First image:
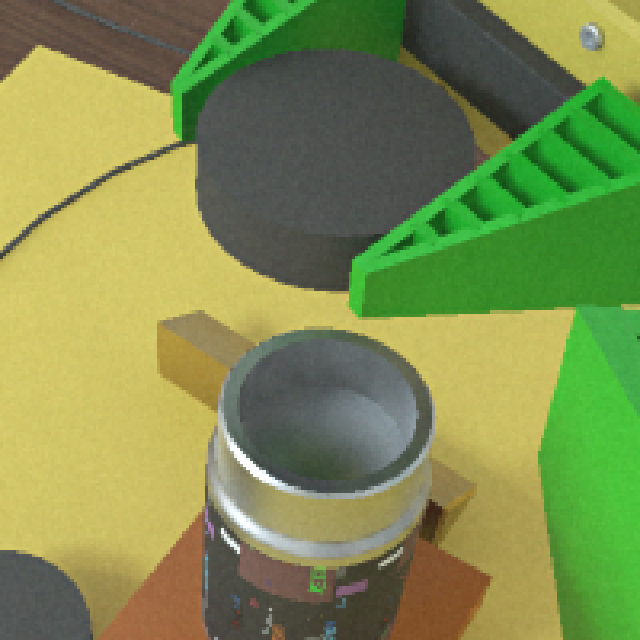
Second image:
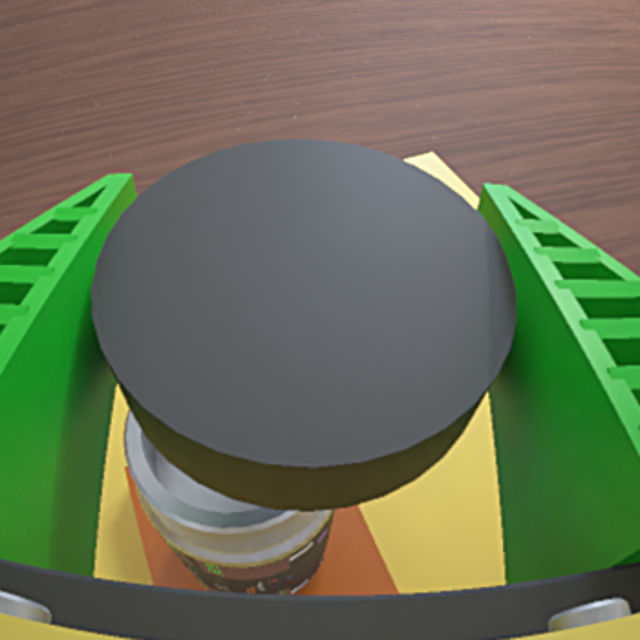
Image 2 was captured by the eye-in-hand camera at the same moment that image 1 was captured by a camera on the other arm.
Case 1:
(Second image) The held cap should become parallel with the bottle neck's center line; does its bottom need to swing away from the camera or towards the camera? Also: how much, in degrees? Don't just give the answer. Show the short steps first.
If it were straight, the held cap would be seen about 36° from end-on
It's seen about 36° from end-on
Its back end leans 36 - 36 = 0°
Answer: 0 degrees

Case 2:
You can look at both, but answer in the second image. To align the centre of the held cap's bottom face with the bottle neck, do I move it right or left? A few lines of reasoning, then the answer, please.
Bottom at [302, 332], bottle neck at [228, 427]
Gap along the axis ≈ 44.4 mm
Pushed straight on, it lands at [298, 460]
Its miss has a component of 66.1 px right
Scale that way ≈ 4.88 px/mm
Offset = 66.1 / 4.88 = 13.5 mm
Answer: Left

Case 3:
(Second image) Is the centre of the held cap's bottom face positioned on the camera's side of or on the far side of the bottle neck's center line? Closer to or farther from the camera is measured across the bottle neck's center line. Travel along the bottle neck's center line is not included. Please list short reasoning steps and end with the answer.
The second image: bottom at [302, 332], bottle neck at [228, 427]
The first image: bottom at [329, 195], bottle neck at [327, 407]
Let g be the gap along the axis, d the offset away from the second image's camera, and s the offset to the right in the second image
s ≈ 13.6 mm
In the second image it looks 10.6 mm out along the axis: 0.45 g + 0.89 d - 0.11 s = 10.6
In the first image it looks 39.6 mm out along the axis: 0.63 g - 0.62 d + 0.47 s = 39.6
Solving: g = 44.1 mm, d = -8.7 mm
Answer: Camera's side
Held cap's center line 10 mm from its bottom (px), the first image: [334, 154]
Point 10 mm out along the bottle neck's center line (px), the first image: [332, 376]
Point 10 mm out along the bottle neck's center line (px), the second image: [224, 405]
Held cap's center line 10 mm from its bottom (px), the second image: [304, 284]
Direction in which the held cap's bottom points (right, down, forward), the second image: [-0.06, 0.69, 0.72]
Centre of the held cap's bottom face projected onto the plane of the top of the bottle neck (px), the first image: [310, 349]

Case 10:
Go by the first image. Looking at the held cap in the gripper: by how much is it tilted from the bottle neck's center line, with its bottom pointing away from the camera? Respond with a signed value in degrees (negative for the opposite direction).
0
